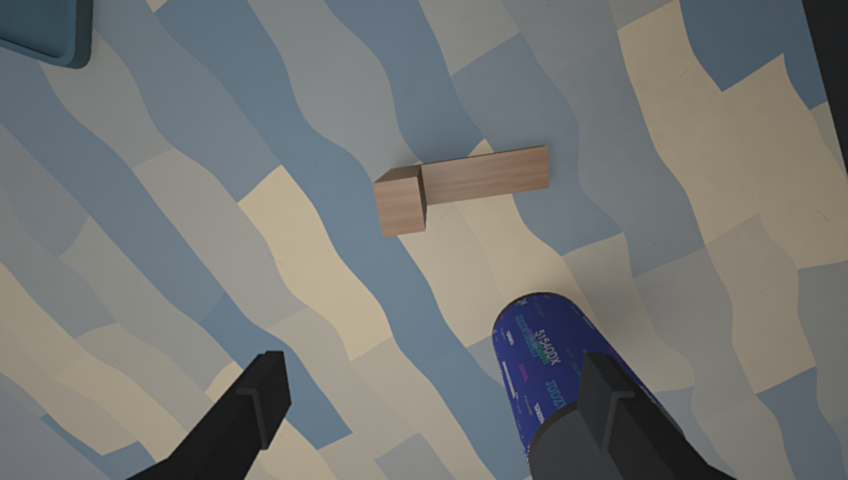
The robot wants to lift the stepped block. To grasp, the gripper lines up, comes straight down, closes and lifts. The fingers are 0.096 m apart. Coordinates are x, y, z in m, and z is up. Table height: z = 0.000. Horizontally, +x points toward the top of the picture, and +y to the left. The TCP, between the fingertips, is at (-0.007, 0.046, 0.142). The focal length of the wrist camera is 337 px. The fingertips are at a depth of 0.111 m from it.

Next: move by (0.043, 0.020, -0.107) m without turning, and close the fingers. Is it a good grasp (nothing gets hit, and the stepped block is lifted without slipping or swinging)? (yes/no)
yes
